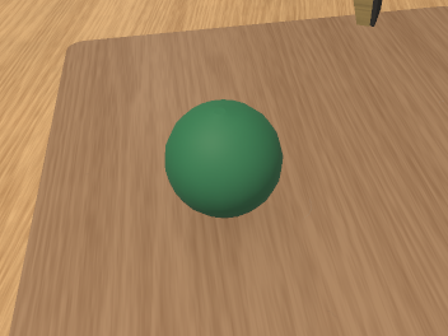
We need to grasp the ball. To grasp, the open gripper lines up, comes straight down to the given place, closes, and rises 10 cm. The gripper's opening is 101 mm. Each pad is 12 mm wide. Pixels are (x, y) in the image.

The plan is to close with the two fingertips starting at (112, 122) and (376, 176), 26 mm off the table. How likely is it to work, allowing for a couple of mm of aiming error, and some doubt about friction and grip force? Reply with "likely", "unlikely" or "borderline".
likely
